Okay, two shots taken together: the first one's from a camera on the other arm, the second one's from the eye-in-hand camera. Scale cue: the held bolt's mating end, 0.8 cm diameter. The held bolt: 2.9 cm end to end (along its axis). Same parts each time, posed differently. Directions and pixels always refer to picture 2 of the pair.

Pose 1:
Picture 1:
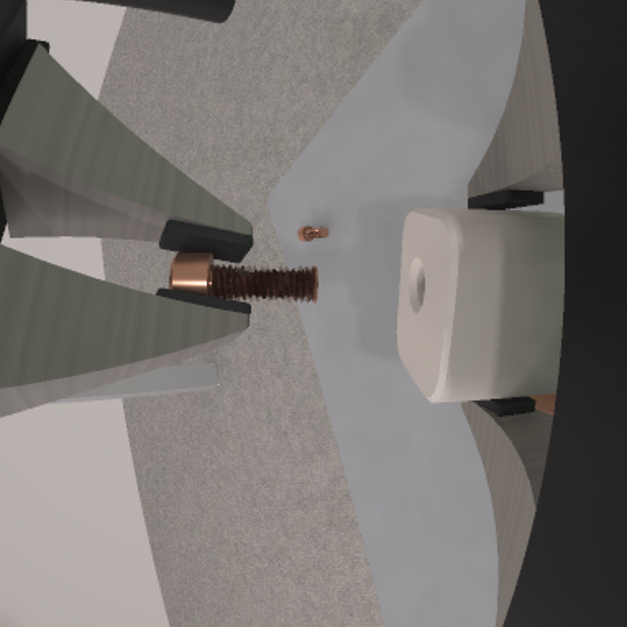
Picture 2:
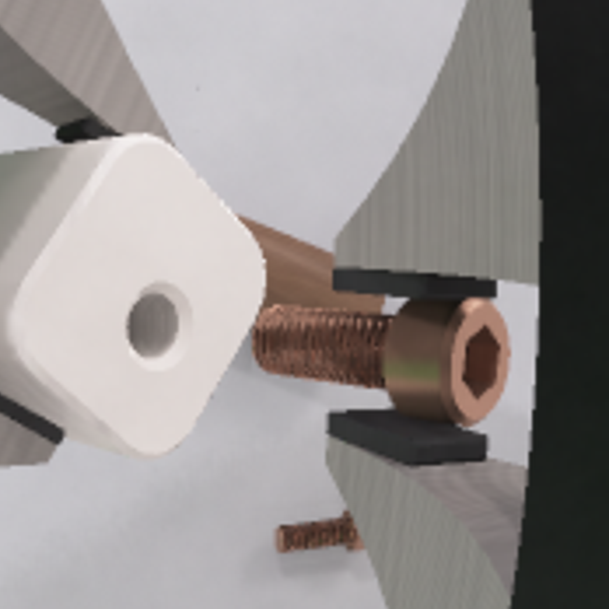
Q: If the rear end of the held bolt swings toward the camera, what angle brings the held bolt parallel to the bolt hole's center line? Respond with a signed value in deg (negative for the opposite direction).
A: 0

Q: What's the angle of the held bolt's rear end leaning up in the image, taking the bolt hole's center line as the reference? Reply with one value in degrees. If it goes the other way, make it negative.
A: 0
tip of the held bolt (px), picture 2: (273, 339)
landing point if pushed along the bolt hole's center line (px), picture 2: (160, 326)
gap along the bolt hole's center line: 21.2 mm

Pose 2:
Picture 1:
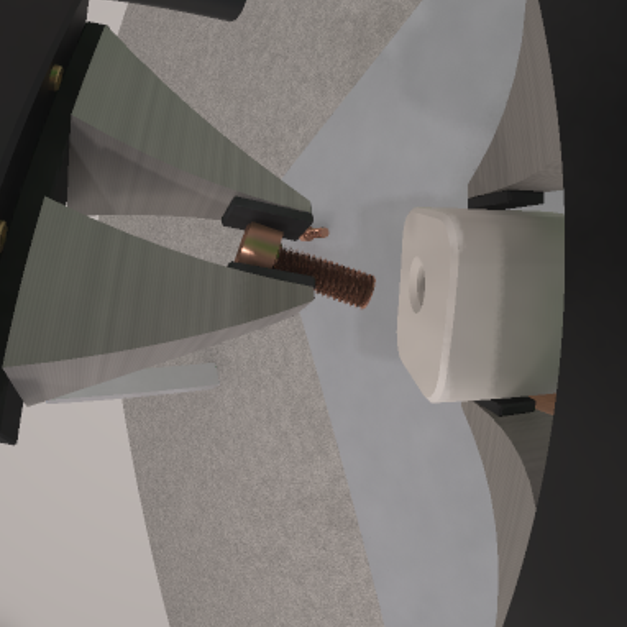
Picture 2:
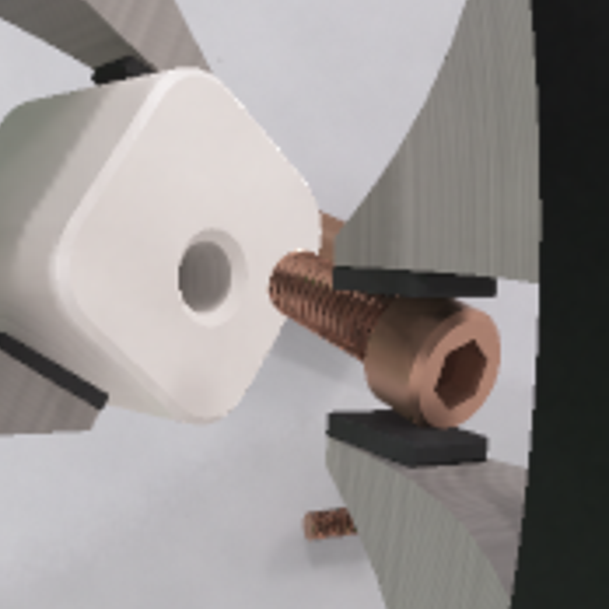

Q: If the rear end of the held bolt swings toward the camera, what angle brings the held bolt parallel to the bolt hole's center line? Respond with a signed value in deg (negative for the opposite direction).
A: -9

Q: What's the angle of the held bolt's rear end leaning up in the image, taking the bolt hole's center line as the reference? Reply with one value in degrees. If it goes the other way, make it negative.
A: -16
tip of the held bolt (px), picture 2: (294, 281)
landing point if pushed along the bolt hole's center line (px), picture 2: (239, 278)
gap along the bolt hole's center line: 9.5 mm

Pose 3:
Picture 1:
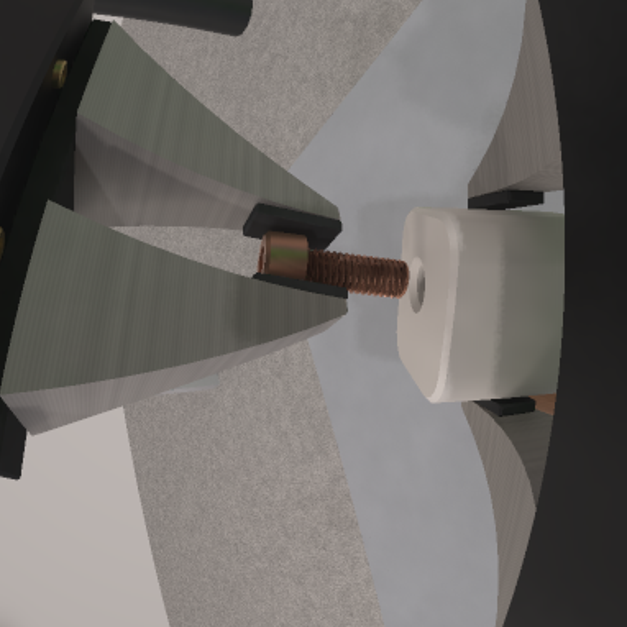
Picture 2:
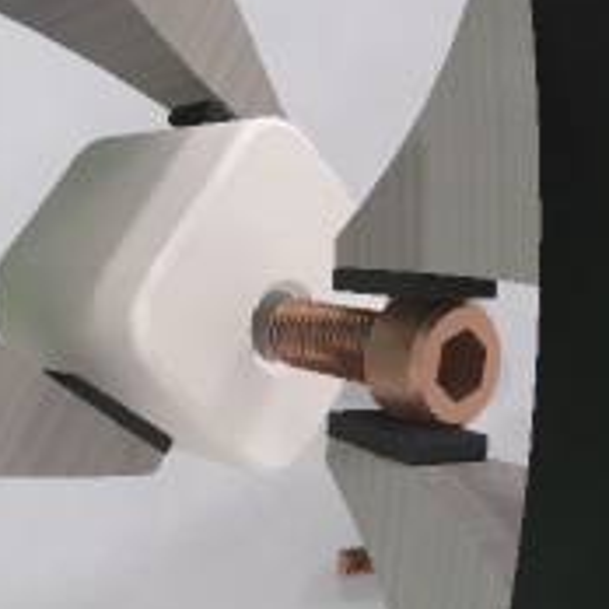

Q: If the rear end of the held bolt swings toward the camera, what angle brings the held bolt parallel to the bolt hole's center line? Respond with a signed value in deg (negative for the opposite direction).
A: -10

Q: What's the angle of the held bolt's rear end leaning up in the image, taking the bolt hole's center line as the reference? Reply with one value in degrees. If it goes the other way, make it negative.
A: -2
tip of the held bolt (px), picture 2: (294, 332)
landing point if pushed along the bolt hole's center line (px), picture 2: (272, 329)
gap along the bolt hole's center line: 3.8 mm

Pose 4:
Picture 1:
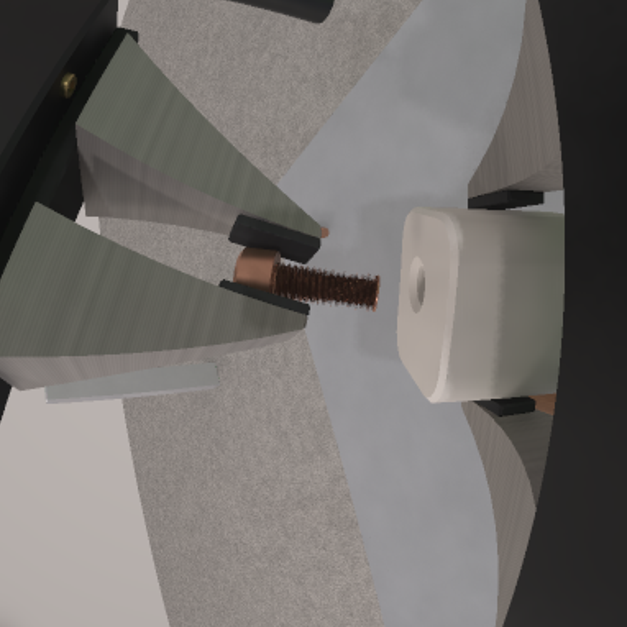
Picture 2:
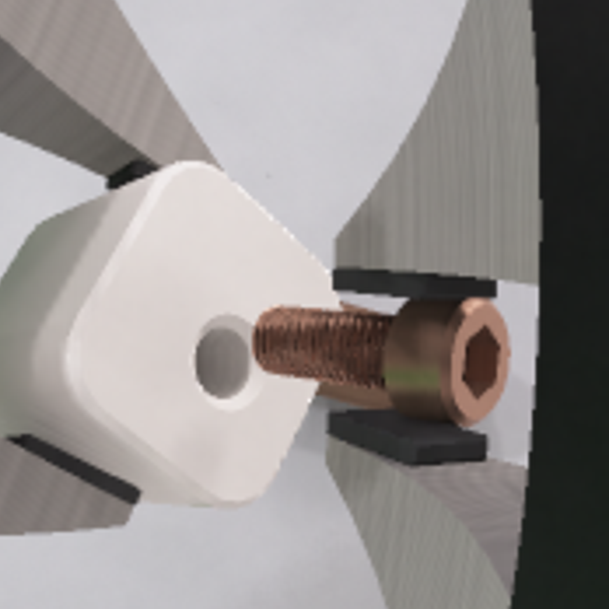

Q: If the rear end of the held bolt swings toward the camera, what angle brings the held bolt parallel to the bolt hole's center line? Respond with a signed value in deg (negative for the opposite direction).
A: 5

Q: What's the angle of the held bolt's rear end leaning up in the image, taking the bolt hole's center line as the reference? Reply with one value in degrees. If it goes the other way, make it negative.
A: -10
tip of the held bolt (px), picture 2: (273, 339)
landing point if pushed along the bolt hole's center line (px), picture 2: (229, 346)
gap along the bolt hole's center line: 8.5 mm

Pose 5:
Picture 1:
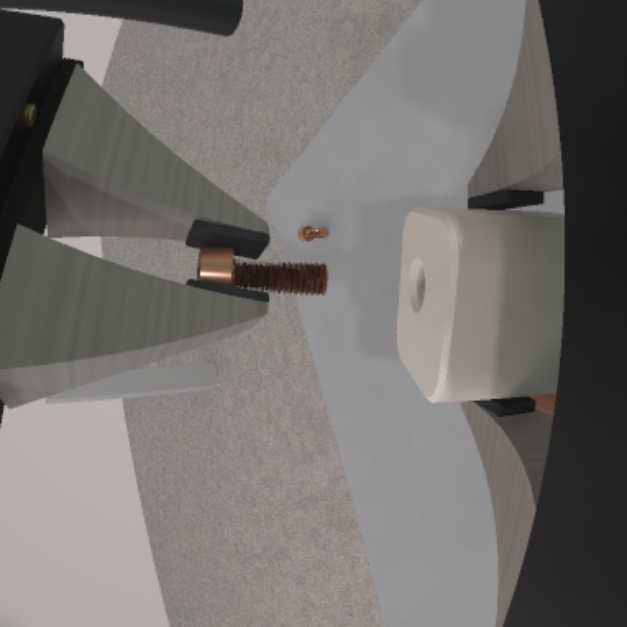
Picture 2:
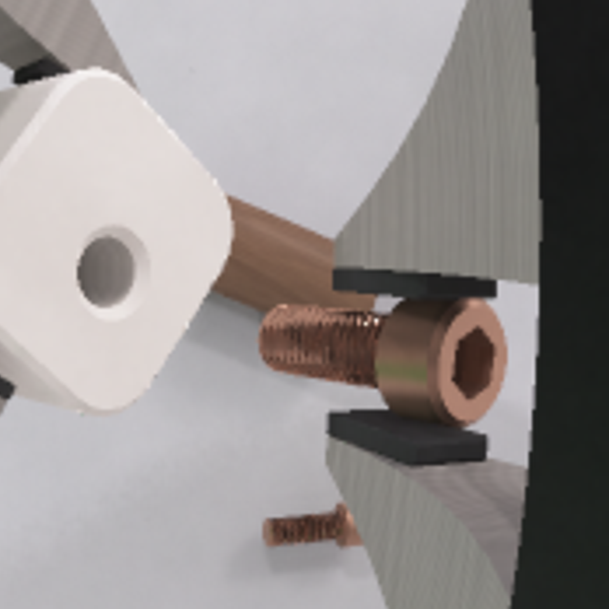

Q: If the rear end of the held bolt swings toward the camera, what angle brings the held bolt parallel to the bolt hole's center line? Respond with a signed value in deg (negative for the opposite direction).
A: -4

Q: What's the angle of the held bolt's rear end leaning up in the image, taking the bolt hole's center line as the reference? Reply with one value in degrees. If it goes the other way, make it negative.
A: -1
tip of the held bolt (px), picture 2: (281, 338)
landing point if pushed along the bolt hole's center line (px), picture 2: (185, 326)
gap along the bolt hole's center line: 18.0 mm
